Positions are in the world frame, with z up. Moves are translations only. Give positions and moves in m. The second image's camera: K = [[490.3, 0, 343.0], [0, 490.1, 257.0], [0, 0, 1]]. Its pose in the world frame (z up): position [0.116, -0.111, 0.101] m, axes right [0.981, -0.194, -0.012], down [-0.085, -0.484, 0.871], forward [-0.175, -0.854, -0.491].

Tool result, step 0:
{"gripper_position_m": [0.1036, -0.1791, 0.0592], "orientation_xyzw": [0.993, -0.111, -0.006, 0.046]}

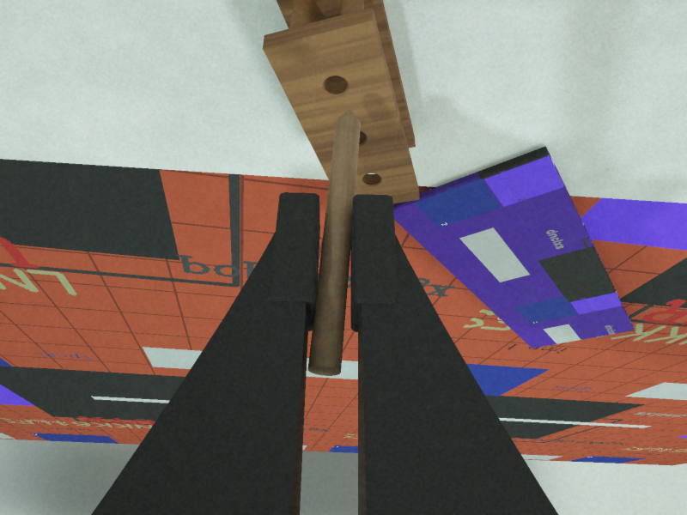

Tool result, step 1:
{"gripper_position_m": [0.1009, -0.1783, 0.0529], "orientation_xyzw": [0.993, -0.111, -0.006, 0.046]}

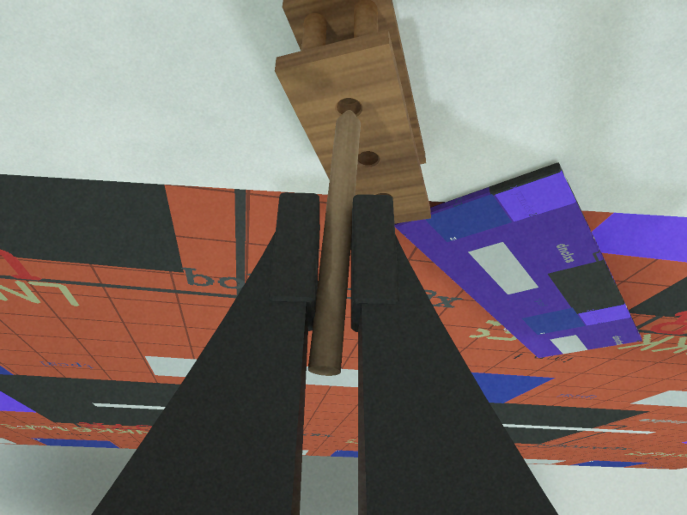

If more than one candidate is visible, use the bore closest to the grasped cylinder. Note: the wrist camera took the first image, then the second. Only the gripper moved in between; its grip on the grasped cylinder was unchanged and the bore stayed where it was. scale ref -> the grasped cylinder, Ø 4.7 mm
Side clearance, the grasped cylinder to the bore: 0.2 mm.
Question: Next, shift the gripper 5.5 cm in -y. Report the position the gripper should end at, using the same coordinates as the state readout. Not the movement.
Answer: [0.1009, -0.2333, 0.0529]

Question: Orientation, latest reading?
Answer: [0.993, -0.111, -0.006, 0.046]

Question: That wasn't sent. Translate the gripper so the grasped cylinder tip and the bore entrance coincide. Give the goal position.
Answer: [0.0999, -0.1828, 0.0469]
